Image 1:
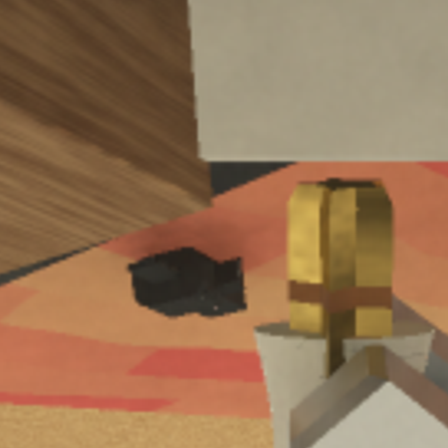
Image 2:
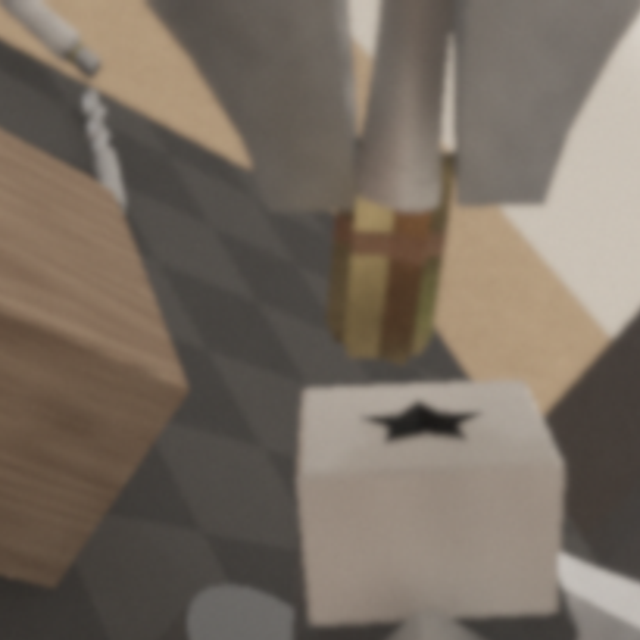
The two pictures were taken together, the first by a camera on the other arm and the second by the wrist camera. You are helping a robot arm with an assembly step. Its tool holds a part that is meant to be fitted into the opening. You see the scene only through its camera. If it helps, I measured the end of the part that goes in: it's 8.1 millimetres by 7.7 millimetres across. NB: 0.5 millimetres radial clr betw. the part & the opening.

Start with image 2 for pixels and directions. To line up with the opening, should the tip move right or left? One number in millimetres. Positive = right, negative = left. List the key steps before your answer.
Tip at (377, 351), opening at (422, 422)
Gap along the axis ≈ 5.4 mm
Pushed straight in, it lands at (380, 421)
Its miss has a component of 41.9 px left
Scale that way ≈ 12.86 px/mm
Offset = 41.9 / 12.86 = 3.3 mm
Answer: 3.3
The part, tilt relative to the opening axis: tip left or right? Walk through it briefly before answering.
Tip at (377, 351)
20 mm back along its center line: (412, 42)
If it were straight, that would be at (362, 38)
The difference has a component of 50.3 px right
At about 15.31 px/mm, that's 50.3 / 15.31 = 3.3 mm
Its tail end leans asin(3.3 / 20) = 9° that way, so its tip points left
Answer: Left
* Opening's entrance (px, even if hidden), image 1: (354, 122)
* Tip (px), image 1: (345, 183)
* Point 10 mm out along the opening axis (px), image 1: (354, 259)
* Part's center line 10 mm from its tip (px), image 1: (344, 316)
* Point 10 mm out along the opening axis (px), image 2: (418, 286)
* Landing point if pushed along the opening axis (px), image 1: (345, 109)
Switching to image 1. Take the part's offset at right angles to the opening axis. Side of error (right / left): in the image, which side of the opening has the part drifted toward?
Left
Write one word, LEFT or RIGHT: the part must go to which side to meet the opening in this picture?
RIGHT
